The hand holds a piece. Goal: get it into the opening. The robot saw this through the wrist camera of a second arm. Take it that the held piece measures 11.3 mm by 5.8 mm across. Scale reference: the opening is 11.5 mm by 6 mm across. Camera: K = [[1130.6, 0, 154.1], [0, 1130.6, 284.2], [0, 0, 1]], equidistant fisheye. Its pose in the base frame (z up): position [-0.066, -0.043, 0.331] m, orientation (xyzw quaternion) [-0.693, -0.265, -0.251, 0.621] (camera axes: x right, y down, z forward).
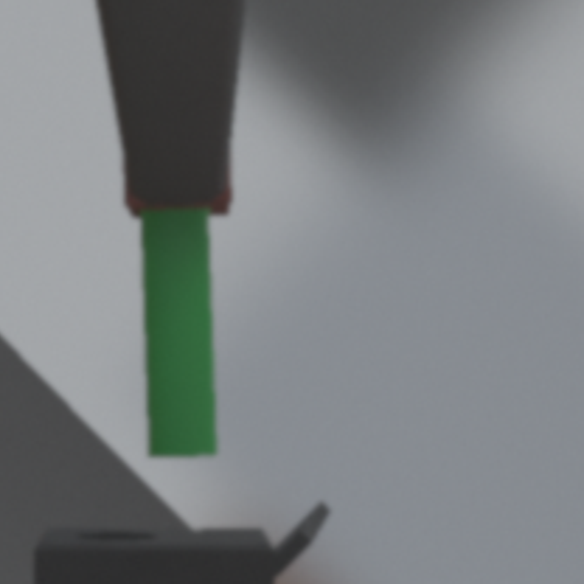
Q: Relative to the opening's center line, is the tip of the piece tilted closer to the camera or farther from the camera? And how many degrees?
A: 1.2° closer

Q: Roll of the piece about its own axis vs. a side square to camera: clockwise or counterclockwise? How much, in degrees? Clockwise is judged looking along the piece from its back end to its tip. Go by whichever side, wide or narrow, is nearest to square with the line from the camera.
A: 1.0° clockwise

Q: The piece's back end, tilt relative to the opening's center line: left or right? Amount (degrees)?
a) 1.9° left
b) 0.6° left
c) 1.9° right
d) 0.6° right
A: a

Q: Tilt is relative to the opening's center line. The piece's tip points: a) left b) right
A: b

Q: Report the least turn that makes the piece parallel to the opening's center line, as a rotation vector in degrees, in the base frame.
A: [1, 2, 1]

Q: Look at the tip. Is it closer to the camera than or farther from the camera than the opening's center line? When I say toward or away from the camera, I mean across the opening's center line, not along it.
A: Farther

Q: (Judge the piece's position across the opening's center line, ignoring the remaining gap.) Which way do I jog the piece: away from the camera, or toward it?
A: toward

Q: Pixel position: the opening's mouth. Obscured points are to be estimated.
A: [116, 536]

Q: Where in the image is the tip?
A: [182, 456]

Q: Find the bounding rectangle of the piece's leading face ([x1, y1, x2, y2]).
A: [148, 454, 216, 457]

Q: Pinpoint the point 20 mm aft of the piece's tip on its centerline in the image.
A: [178, 332]

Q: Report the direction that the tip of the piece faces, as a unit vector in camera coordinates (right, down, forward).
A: [0.03, 1.00, -0.06]

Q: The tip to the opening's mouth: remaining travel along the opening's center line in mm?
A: 8.0 mm

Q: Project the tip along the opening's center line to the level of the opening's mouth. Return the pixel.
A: [182, 505]

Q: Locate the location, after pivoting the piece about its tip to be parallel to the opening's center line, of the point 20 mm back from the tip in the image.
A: [182, 332]
